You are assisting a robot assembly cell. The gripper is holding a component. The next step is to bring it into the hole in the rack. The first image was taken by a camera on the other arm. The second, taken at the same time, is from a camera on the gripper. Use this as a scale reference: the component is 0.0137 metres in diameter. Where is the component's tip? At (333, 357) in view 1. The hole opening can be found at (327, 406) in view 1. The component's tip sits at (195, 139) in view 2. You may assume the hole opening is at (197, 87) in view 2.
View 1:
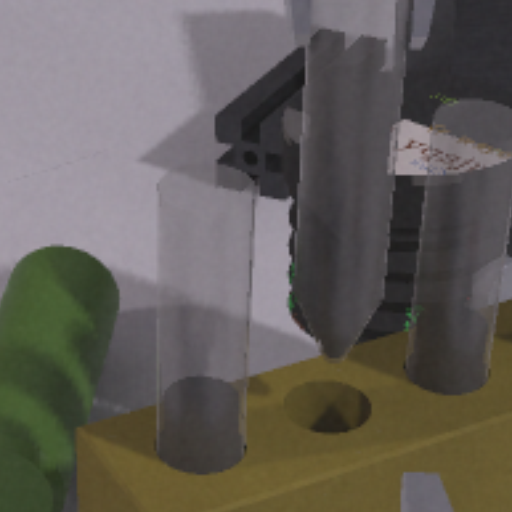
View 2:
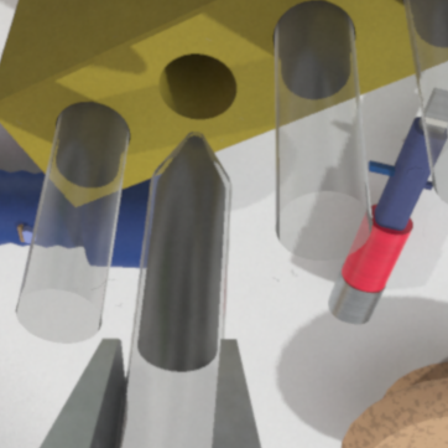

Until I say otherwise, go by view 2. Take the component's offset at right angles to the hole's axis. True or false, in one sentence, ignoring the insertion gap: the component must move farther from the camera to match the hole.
False, it must not move farther from the camera.
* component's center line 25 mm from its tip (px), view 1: (343, 218)
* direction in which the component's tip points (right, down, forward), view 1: [-0.04, 0.76, 0.65]
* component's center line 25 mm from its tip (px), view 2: (186, 241)
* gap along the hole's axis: 11.4 mm
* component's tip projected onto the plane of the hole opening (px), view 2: (198, 98)
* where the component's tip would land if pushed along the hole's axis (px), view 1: (328, 415)
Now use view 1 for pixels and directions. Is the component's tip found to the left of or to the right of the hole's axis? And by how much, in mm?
0.3 mm right
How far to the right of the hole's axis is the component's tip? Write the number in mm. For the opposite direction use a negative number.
0.3
